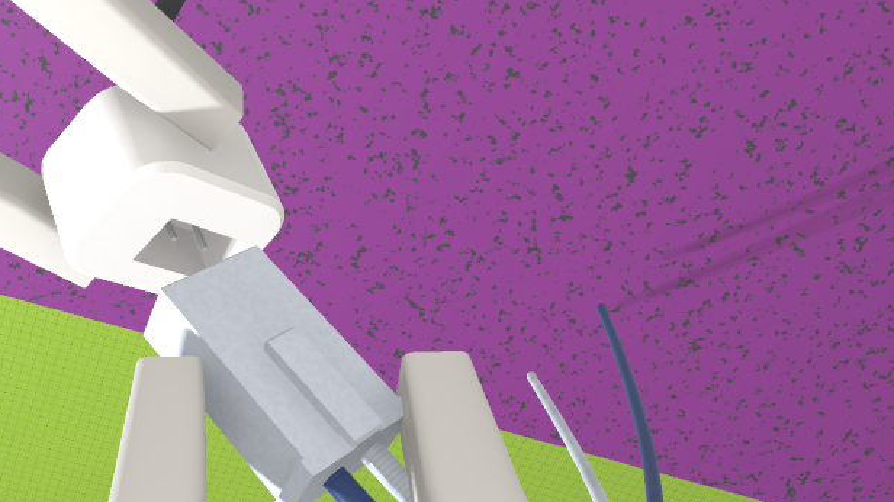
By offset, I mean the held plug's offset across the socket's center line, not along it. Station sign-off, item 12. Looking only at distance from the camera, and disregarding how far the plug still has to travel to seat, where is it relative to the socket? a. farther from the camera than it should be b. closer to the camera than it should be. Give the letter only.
b
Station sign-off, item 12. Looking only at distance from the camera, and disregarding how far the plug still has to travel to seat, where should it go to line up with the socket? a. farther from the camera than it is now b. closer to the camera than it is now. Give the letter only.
a
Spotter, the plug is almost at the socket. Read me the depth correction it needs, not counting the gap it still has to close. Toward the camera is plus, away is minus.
-18.5 mm
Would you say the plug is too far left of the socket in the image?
Yes
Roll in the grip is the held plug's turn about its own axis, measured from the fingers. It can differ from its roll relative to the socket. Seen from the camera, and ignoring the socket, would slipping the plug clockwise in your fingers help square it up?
No
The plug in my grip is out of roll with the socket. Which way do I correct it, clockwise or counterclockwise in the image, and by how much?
Clockwise, by 25°.
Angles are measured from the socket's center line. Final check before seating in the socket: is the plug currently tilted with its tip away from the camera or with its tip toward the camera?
It is tilted with its tip 11° toward the camera.
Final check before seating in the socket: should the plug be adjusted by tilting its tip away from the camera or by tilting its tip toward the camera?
It should be adjusted by tilting its tip 11° away from the camera.
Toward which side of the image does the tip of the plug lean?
Left
